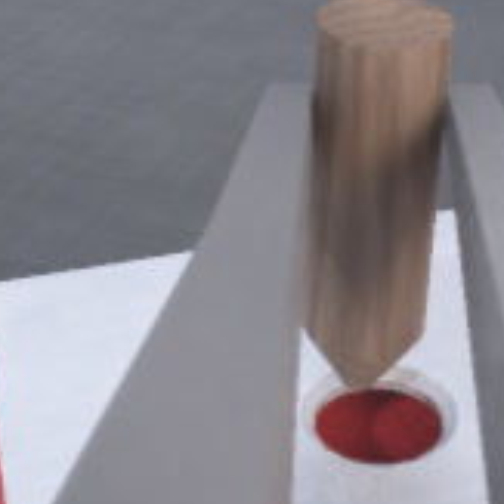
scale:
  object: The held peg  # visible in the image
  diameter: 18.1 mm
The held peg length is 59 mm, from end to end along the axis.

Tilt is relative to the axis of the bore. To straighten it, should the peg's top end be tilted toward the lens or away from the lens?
Away from the lens, 2 degrees.
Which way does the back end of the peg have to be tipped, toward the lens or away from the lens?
Away from the lens
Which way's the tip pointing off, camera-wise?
Away from the camera.
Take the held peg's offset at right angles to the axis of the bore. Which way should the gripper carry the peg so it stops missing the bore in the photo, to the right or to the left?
It should carry it to the right.
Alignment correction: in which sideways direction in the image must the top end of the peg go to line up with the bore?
Left
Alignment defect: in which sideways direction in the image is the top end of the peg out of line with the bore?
Right
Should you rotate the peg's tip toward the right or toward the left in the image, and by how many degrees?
Toward the right, 2°
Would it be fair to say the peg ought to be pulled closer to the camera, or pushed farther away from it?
pulled
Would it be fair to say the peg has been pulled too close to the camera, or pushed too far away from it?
pushed
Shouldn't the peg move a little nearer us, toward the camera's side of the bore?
Yes
